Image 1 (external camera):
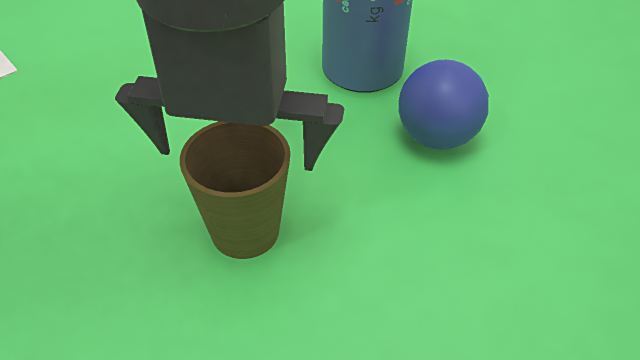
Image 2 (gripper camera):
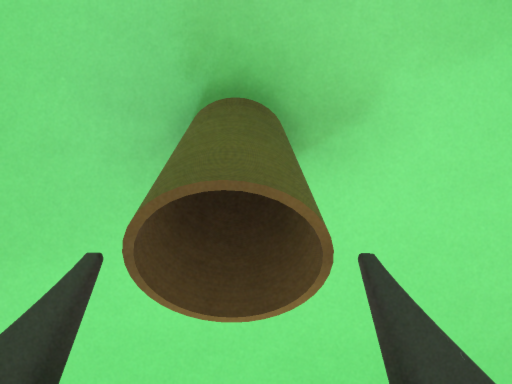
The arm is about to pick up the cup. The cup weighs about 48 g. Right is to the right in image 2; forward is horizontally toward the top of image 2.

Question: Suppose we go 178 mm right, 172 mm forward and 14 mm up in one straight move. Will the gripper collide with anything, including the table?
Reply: Yes.
